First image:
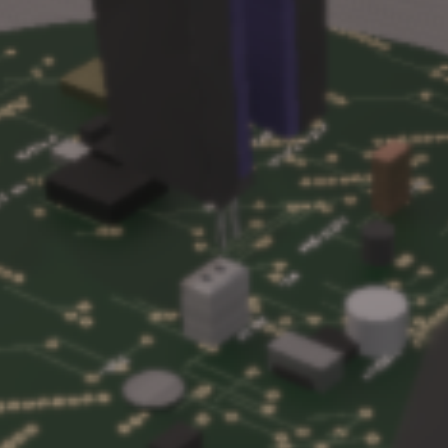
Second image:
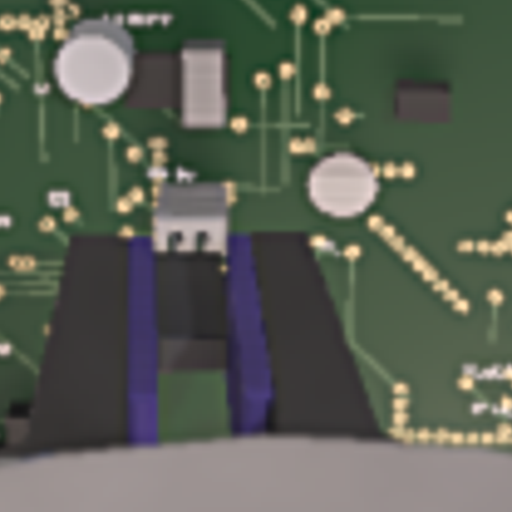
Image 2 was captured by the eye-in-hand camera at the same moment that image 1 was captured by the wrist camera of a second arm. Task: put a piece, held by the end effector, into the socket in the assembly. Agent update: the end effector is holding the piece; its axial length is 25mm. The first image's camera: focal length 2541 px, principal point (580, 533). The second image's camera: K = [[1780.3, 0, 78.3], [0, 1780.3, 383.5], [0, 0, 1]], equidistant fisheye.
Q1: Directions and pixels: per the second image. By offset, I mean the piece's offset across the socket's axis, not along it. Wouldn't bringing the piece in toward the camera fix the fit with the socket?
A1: No

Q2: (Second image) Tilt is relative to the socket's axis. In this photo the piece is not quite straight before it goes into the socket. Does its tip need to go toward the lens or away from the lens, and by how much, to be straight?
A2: Toward the lens, 5°

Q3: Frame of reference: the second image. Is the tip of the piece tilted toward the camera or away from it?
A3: away

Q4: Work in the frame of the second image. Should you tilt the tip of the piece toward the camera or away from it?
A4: toward

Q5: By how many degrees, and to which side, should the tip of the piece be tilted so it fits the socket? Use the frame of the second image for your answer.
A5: 5° to the right
